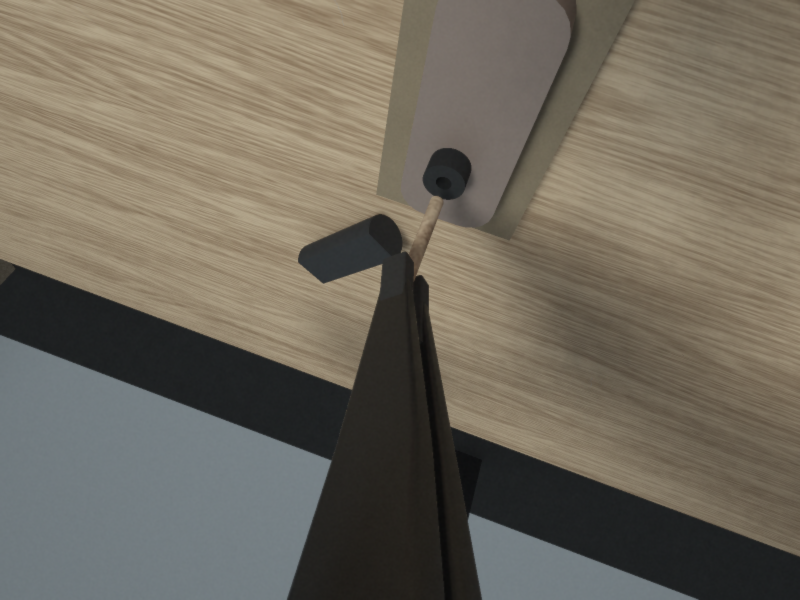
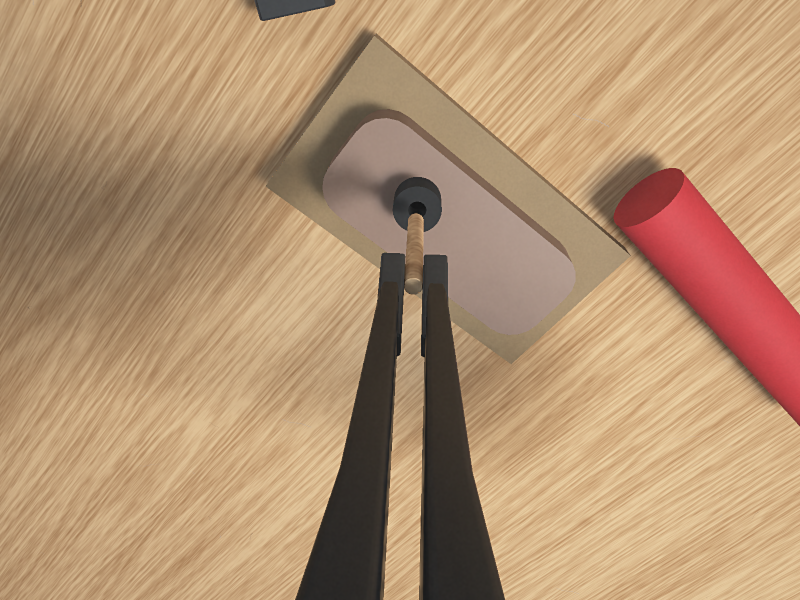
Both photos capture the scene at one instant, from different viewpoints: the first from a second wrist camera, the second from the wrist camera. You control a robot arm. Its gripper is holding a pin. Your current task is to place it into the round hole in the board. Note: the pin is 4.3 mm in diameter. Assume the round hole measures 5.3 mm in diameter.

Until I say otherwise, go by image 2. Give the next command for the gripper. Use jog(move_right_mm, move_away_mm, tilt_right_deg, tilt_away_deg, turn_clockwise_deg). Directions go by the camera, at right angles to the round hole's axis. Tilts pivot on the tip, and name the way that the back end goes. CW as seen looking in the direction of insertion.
jog(0.3, 0.0, 0, 0, 0)

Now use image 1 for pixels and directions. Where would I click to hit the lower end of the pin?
x=437, y=200

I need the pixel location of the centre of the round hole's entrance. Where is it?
x=443, y=183

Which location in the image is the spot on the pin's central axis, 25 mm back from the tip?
x=414, y=259

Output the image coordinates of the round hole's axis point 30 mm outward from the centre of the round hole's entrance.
x=416, y=250

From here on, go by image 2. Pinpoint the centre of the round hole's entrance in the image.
x=417, y=210

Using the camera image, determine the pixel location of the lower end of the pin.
x=415, y=220

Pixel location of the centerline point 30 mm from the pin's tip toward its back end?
x=414, y=268

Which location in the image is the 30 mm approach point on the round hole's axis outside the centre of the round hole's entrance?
x=415, y=253

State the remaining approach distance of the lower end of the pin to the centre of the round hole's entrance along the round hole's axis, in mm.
8.1 mm

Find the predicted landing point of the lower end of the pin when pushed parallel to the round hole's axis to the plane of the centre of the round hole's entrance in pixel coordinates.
x=416, y=210

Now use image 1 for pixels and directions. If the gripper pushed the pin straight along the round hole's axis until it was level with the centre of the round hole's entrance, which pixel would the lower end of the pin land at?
x=443, y=183

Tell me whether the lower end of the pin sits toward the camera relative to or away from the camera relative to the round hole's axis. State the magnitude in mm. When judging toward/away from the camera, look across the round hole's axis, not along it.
away, 0.2 mm
